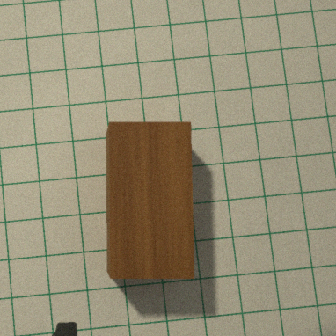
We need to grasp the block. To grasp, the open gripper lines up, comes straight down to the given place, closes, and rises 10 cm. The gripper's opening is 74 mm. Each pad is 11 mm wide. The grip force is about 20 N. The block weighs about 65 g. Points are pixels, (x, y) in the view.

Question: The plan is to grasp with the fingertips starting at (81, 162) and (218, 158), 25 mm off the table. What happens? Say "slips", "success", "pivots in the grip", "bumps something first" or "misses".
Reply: success
